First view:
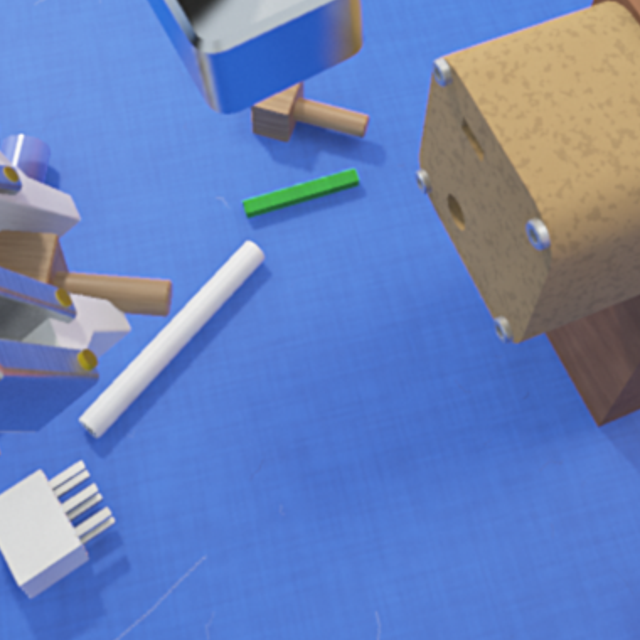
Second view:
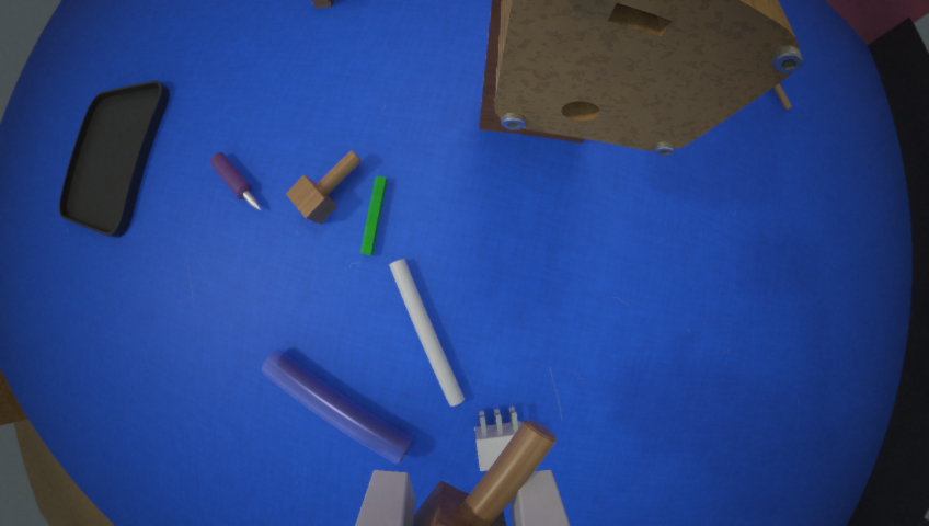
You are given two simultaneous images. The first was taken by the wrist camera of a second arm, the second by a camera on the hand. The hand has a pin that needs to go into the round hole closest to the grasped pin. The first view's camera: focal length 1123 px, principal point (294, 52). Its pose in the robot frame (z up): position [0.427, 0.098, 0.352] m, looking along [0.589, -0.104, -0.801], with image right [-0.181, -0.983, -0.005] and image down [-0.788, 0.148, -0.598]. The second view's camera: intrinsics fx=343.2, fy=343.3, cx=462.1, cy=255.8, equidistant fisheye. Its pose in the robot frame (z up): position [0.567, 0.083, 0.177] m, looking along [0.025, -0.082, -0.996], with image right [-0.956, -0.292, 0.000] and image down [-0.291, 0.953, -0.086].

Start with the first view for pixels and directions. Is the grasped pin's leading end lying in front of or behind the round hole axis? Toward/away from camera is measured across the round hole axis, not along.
behind
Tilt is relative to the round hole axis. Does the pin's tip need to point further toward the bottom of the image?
No
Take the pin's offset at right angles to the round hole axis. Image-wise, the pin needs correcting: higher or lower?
Lower
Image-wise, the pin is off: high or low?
High
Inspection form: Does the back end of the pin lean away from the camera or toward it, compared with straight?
The back end leans 10° away from the camera.
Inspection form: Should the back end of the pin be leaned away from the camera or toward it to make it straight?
The back end should be leaned 10° toward the camera.
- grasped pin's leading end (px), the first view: (170, 298)
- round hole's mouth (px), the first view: (456, 212)
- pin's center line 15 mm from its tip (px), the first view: (106, 293)
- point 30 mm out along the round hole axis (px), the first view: (344, 253)
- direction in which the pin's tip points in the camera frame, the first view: [1.00, 0.07, -0.03]
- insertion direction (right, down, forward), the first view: [0.93, -0.30, 0.22]
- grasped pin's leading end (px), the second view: (541, 428)
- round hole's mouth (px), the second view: (580, 111)
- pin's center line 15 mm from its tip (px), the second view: (503, 480)
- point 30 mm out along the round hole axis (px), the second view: (579, 234)
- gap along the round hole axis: 72.5 mm
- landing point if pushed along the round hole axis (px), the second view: (565, 106)
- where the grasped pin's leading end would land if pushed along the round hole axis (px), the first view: (449, 196)
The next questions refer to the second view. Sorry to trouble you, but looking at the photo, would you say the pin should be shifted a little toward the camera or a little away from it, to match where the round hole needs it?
away
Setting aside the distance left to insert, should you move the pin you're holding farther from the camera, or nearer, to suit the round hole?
Farther
